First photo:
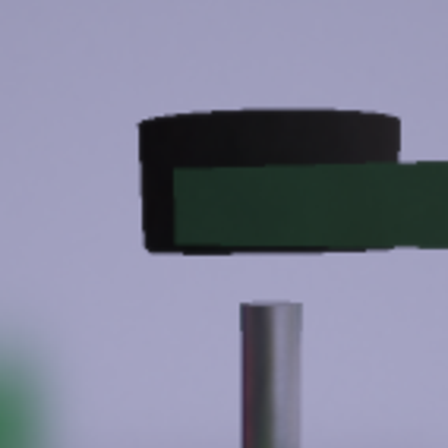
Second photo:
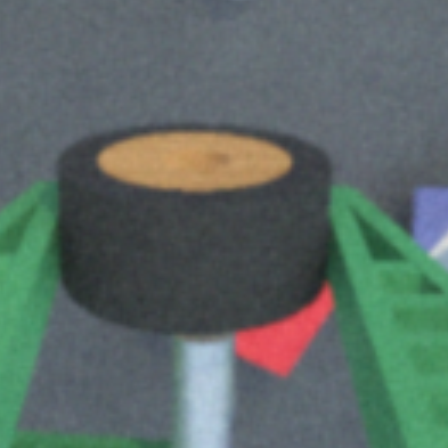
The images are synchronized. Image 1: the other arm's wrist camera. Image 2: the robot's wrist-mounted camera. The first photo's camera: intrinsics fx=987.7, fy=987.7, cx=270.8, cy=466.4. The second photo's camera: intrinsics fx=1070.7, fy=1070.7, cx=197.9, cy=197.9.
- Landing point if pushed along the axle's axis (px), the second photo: (193, 329)
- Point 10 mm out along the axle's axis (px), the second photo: (205, 263)
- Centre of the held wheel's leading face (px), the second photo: (193, 279)

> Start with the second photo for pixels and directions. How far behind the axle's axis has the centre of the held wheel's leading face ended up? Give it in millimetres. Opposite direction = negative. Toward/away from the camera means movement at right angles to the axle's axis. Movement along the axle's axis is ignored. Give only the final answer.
0
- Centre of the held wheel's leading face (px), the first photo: (271, 250)
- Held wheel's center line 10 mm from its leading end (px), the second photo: (194, 210)
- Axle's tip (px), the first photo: (271, 303)
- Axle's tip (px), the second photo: (203, 329)
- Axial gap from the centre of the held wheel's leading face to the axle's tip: 8 mm

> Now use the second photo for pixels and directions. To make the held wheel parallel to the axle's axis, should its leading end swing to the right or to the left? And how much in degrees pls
0°

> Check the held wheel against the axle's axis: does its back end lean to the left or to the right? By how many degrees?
0°
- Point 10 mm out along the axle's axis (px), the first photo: (271, 233)
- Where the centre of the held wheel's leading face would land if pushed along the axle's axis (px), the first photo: (271, 304)
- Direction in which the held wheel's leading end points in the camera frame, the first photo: [0.02, 0.97, 0.24]
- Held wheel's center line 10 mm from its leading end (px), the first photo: (269, 177)
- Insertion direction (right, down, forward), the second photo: [-0.02, 0.94, 0.34]

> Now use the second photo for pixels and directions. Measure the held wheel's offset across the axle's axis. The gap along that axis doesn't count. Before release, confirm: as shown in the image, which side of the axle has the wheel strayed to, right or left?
Left

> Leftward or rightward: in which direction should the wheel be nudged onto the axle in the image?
Rightward

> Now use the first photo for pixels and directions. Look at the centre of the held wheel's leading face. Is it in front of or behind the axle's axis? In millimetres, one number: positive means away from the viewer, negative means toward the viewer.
-2

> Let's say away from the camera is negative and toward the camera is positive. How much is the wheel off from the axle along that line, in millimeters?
+2 mm
